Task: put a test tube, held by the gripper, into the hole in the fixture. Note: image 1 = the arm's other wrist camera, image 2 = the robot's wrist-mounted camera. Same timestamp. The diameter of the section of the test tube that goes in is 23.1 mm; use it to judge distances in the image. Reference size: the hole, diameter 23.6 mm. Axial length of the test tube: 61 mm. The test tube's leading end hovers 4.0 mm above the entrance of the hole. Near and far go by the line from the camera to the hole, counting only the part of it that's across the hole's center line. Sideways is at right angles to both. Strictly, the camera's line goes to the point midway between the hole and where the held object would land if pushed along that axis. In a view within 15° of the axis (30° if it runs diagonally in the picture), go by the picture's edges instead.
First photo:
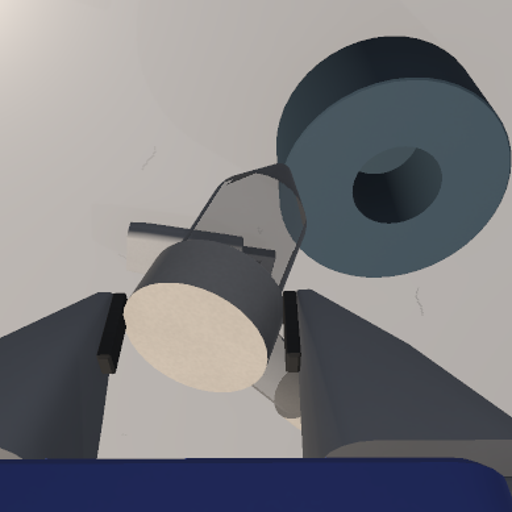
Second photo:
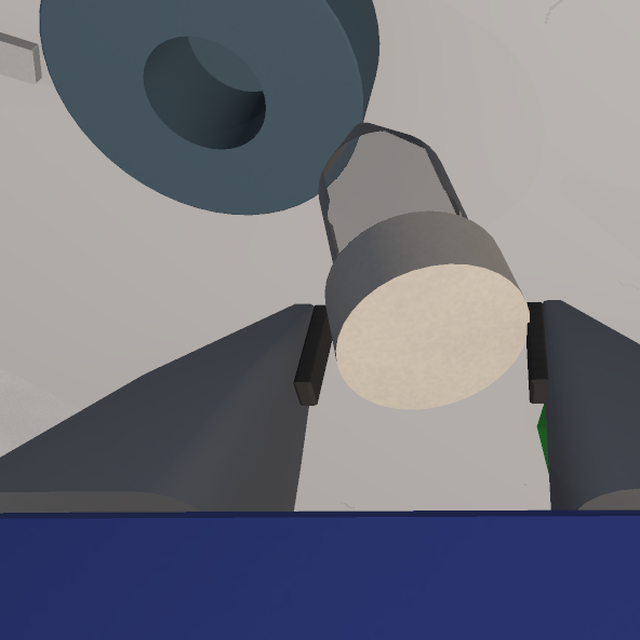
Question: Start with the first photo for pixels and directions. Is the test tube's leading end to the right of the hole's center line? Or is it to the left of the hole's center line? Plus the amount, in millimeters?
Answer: left, 28.4 mm
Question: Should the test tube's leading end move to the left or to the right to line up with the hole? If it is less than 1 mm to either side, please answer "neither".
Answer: right
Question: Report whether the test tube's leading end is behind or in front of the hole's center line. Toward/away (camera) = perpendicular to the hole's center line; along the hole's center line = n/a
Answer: in front
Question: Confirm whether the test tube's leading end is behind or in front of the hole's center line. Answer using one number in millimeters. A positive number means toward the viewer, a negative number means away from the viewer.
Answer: +15.3
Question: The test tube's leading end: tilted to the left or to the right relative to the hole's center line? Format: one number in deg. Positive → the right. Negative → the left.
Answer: +16
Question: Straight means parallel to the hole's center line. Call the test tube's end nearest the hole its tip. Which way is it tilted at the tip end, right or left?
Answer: right
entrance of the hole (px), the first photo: [396, 187]
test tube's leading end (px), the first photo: [280, 173]
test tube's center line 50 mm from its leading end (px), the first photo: [214, 301]
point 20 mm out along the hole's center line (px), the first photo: [411, 231]
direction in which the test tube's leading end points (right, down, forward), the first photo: [0.30, -0.67, 0.68]
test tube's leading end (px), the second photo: [364, 135]
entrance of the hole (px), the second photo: [205, 96]
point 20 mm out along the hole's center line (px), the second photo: [172, 147]
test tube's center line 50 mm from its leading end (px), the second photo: [418, 292]
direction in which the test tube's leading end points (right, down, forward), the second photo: [-0.28, -0.67, 0.69]
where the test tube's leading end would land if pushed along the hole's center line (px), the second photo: [367, 126]
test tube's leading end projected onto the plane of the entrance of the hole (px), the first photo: [280, 165]
